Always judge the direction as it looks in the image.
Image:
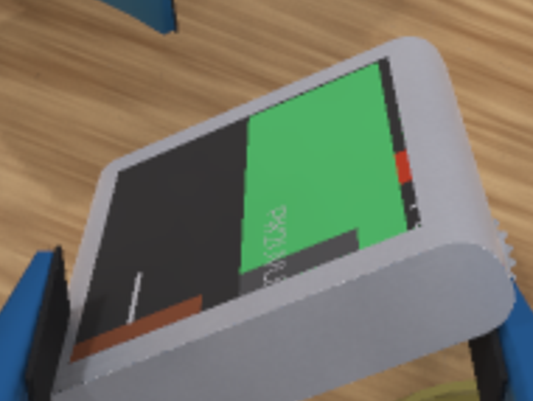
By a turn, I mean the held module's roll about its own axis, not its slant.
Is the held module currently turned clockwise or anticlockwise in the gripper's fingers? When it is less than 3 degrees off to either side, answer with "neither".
Anticlockwise

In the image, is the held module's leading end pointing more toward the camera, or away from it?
Away
